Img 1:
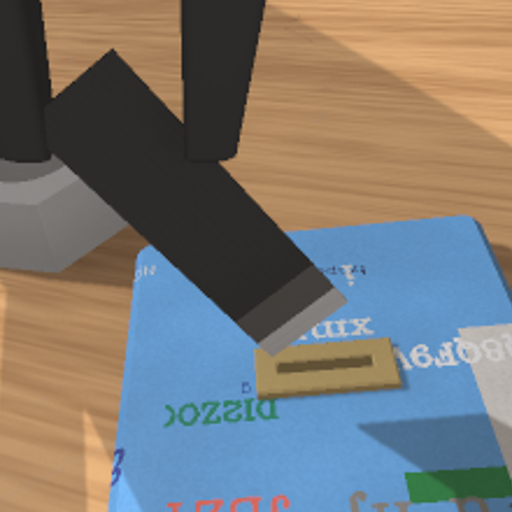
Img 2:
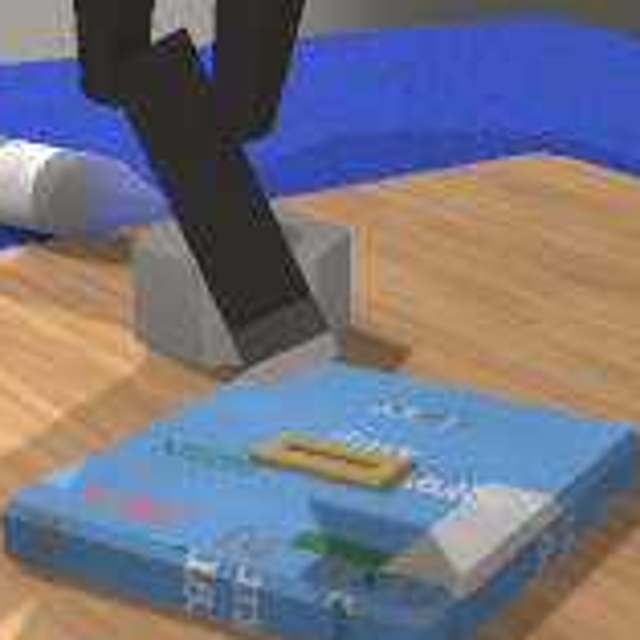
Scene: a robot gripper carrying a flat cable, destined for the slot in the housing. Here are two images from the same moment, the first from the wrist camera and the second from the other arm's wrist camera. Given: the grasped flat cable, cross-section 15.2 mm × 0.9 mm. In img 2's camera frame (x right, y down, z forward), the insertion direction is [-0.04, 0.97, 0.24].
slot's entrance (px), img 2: (331, 454)
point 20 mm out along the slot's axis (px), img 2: (331, 334)

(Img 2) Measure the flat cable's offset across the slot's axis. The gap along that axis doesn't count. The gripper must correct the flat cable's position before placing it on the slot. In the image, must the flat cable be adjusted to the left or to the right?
To the right
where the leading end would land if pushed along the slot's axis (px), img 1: (313, 388)
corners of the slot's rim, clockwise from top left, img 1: (277, 362), (371, 354), (373, 364), (278, 372)
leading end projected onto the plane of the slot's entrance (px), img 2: (299, 462)

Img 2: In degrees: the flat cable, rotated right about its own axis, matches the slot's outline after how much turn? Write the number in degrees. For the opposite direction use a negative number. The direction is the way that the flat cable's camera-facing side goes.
-13
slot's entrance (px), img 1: (325, 363)
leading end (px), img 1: (308, 328)
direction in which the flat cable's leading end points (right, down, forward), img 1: [0.61, 0.65, 0.45]

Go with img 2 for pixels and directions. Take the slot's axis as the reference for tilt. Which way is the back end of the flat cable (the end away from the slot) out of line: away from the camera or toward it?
Away from the camera

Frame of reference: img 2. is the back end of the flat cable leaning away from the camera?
yes

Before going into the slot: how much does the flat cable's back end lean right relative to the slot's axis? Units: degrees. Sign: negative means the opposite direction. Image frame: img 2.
-25

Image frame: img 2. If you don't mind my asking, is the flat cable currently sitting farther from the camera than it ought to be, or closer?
closer
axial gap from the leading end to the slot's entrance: 14.7 mm
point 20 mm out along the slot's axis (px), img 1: (320, 280)

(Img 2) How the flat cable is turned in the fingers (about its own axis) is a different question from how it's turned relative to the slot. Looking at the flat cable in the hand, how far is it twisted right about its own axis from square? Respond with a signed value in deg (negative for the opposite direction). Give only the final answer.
13
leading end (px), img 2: (298, 374)
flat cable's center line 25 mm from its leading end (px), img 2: (229, 226)
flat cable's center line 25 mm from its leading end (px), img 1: (213, 232)
